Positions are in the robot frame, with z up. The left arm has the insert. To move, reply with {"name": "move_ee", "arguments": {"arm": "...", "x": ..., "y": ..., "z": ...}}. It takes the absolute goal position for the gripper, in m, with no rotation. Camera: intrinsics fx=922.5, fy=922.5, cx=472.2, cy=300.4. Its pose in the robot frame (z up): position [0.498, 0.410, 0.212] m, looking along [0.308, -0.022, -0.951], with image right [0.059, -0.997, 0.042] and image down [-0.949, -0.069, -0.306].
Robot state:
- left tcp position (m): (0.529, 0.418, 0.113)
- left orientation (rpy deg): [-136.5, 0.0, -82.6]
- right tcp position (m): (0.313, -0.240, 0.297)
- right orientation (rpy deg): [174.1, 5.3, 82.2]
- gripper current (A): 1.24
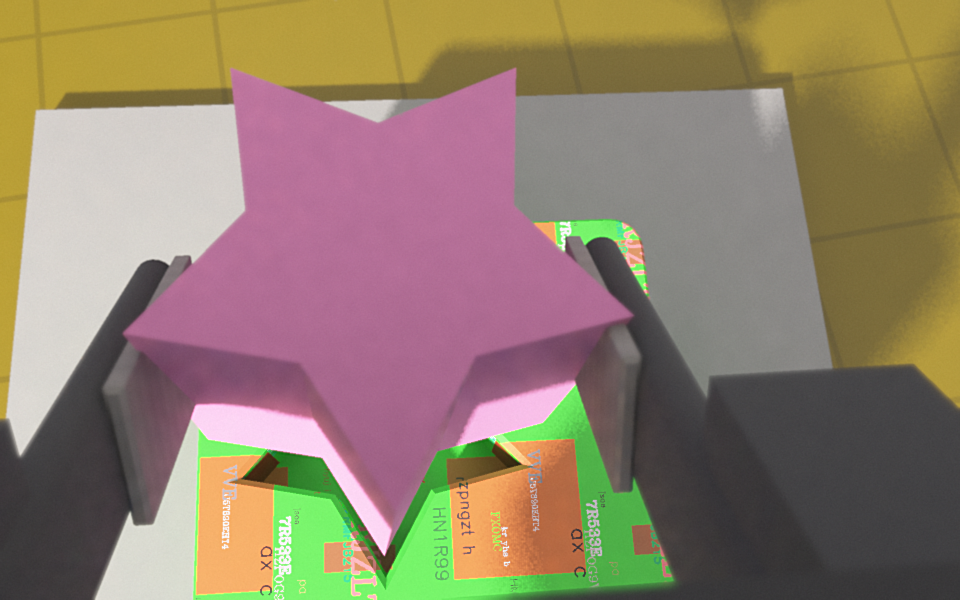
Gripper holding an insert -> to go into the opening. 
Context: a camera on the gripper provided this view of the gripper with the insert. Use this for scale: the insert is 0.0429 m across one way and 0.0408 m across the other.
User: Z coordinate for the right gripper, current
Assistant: 0.297 m
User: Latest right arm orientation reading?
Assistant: [174.1, 5.3, 82.2]
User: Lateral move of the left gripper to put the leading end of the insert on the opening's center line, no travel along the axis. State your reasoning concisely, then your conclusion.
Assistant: Now at (0.529, 0.418, 0.113)
Move by (0.001, 0.002, 0.000)
x: 0.529 + 0.001 = 0.530
y: 0.418 + 0.002 = 0.420
z: 0.113 + 0.000 = 0.113
Answer: {"name": "move_ee", "arguments": {"arm": "left", "x": 0.530, "y": 0.420, "z": 0.113}}
